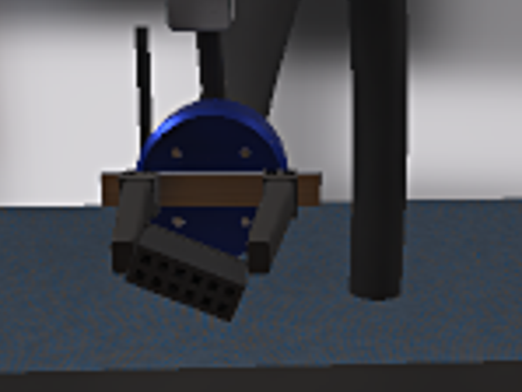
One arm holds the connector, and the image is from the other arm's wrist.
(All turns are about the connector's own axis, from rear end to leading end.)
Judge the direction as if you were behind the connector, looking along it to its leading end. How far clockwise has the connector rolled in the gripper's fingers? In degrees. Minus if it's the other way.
-22.5
